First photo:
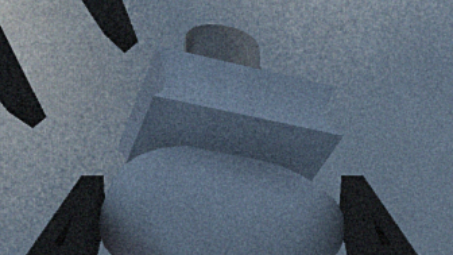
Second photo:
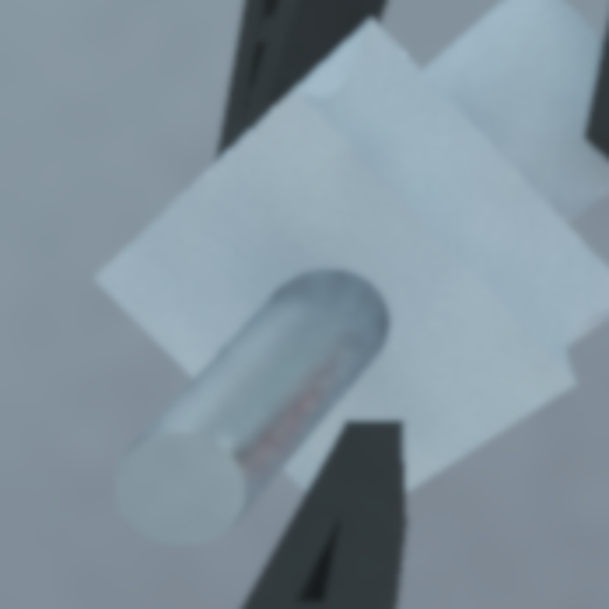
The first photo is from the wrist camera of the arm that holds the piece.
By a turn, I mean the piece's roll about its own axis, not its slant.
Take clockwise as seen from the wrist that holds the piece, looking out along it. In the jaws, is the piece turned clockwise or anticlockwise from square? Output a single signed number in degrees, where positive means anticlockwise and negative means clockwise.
-18
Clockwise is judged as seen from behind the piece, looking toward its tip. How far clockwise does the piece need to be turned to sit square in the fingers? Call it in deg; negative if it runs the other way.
-18
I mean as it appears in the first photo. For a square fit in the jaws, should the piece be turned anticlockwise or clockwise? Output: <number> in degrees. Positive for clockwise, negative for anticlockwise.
-18
